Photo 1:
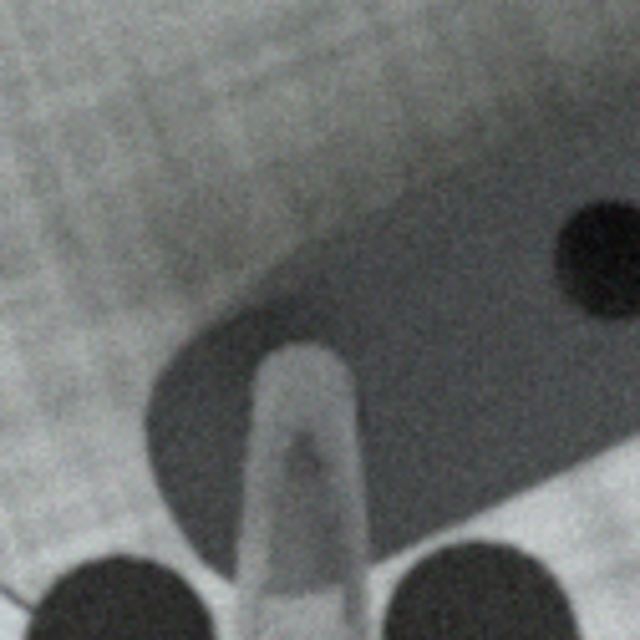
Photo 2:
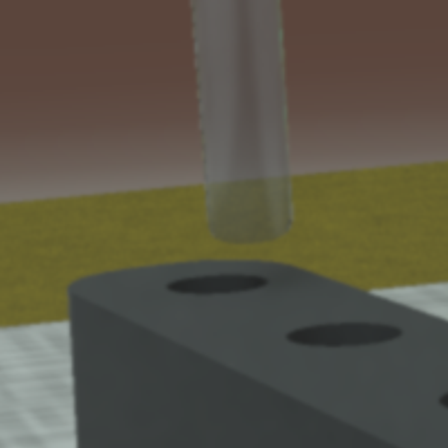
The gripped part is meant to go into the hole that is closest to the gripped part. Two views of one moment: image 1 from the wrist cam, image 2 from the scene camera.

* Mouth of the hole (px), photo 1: (303, 418)
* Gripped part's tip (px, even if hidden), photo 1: (303, 391)
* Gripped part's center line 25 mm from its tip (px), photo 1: (303, 475)
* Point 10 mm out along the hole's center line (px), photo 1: (282, 448)
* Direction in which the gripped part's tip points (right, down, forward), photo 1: [0.01, 0.00, 1.00]
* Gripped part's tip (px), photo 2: (250, 231)
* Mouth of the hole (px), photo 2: (217, 284)
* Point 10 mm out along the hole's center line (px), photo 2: (213, 184)
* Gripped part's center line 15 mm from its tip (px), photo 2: (241, 83)
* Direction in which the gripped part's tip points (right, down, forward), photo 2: [0.12, 0.90, 0.43]
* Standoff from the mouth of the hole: 0.0054 m
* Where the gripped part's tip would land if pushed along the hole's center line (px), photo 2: (252, 284)
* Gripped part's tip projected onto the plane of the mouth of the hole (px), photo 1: (314, 376)
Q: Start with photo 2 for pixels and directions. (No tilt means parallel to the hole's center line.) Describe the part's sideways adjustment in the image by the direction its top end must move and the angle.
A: Right, 1.6°
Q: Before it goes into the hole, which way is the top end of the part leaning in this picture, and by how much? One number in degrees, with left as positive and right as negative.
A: 1.6°
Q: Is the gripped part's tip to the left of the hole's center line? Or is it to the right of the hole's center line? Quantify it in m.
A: 0.0035 m right
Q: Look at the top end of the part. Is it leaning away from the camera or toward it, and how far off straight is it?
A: Toward the camera, 9.8 degrees
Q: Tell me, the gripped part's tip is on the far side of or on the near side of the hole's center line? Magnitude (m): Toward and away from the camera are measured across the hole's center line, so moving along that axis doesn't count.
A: 0.0014 m to the near side
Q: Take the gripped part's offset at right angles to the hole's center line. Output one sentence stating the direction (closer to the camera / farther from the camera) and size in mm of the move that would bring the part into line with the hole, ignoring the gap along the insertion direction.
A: Move it 1.4 mm farther from the camera.
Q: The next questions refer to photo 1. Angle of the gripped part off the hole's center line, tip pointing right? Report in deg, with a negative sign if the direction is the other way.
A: -9.9
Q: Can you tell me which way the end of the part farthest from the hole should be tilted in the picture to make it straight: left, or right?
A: Left
